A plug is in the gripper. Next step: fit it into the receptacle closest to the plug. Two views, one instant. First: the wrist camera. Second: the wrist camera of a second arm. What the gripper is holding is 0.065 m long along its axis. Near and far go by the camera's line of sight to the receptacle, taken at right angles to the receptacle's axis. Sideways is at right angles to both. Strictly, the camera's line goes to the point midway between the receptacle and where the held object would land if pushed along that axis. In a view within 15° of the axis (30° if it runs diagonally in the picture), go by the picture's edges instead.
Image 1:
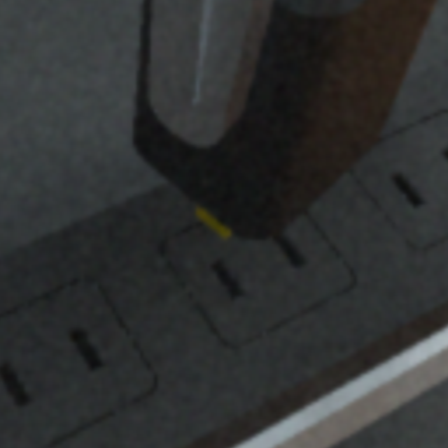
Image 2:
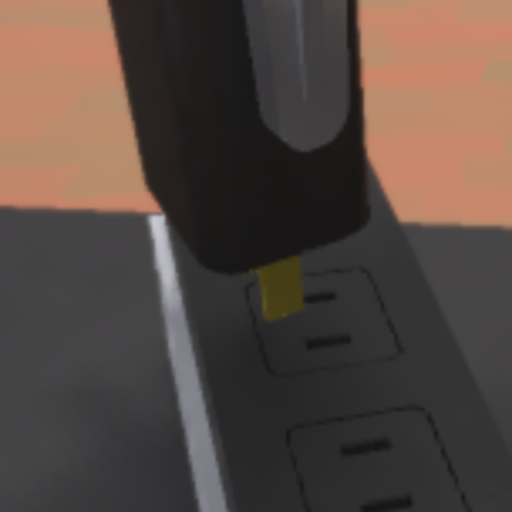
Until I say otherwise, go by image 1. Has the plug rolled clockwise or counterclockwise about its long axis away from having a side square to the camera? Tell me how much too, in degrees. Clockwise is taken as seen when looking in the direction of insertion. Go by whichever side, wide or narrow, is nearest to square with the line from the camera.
29.4° clockwise
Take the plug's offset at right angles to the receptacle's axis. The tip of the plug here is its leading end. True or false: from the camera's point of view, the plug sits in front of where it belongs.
False
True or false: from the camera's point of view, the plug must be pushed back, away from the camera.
False
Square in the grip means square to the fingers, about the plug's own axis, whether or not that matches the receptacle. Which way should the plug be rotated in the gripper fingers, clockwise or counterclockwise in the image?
Counterclockwise
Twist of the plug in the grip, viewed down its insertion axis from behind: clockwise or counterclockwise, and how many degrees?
Clockwise 7.0°
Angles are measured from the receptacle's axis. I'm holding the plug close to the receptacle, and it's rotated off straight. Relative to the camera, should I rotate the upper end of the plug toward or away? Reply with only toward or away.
away
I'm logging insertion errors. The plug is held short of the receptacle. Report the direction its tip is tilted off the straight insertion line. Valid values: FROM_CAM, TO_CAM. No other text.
FROM_CAM
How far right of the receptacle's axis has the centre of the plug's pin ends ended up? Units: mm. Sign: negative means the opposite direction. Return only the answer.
-7
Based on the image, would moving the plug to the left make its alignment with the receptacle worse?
Yes
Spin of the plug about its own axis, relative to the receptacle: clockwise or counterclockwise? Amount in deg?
14.1° counterclockwise
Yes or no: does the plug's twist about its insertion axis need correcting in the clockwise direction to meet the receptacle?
Yes
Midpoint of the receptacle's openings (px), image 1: (258, 263)
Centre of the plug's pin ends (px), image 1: (239, 202)
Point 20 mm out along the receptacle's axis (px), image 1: (291, 197)
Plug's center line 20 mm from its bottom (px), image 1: (257, 128)
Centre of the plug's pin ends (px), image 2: (268, 292)
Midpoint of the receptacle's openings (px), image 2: (321, 319)
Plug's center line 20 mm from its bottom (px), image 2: (255, 191)
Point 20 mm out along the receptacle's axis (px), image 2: (315, 216)
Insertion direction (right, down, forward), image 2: [-0.03, 0.78, 0.62]
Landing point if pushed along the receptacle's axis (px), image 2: (271, 326)
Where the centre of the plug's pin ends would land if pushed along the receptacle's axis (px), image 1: (229, 224)
